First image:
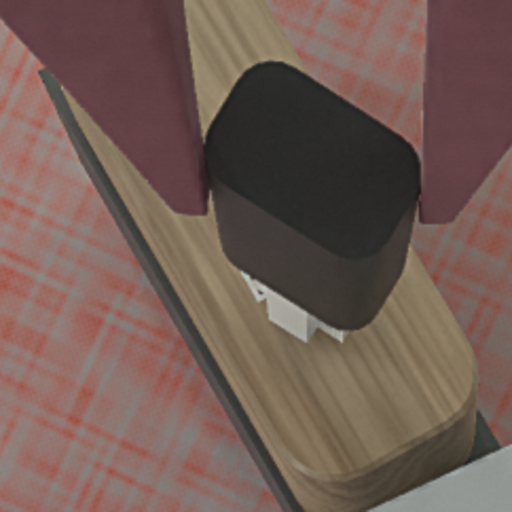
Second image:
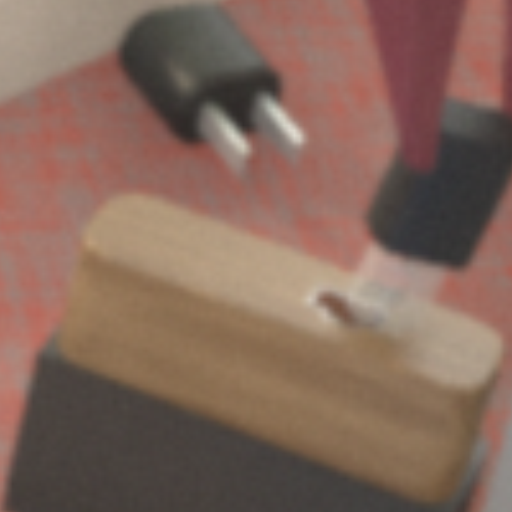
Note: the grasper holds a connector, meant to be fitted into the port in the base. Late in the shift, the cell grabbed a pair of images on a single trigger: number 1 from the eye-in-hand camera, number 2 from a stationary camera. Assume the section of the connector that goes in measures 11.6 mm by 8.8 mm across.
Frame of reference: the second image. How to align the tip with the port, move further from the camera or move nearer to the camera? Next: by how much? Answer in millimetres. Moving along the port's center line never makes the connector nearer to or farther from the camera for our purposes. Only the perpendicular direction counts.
1.0 mm further
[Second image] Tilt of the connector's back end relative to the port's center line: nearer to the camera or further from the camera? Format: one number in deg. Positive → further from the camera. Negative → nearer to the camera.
-1
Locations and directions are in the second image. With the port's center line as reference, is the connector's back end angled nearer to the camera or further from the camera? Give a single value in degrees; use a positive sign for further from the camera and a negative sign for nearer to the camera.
-1
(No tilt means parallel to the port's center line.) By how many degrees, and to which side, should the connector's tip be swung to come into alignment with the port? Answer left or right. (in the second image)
8 degrees, right
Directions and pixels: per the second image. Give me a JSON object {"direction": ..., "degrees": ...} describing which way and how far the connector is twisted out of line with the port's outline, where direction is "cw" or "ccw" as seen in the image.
{"direction": "ccw", "degrees": 29}
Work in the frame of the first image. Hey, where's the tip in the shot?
[313, 290]
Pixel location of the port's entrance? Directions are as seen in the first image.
[292, 252]
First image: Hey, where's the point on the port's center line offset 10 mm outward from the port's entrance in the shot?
[283, 212]
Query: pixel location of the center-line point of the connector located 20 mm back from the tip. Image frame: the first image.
[313, 233]
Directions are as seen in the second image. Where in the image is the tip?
[381, 315]
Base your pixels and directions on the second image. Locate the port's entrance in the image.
[349, 308]
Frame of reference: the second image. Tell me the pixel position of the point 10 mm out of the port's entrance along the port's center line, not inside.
[363, 257]
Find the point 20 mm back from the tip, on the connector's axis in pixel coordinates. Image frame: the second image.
[427, 219]
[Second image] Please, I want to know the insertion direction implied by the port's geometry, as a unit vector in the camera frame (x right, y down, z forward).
[-0.20, 0.91, 0.36]
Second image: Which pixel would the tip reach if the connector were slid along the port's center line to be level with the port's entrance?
[379, 320]
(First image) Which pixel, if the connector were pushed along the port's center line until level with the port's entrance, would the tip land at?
[314, 294]
